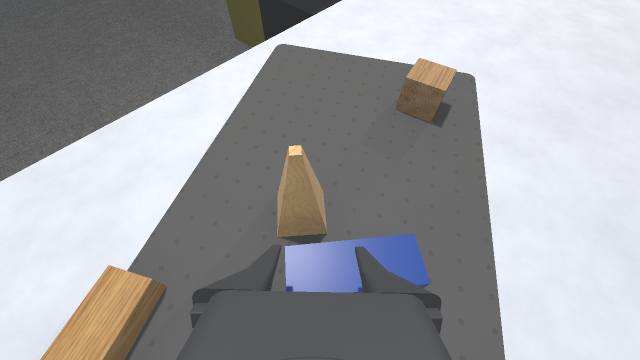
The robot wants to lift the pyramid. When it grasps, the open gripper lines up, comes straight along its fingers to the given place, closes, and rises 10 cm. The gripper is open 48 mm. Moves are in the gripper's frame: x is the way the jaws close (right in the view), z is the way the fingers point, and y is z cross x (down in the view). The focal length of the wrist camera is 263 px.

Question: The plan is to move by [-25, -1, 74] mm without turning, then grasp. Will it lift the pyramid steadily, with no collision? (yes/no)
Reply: no

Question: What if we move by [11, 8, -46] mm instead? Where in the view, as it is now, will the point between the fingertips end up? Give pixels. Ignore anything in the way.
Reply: [340, 312]

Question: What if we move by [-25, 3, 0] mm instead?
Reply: [280, 250]
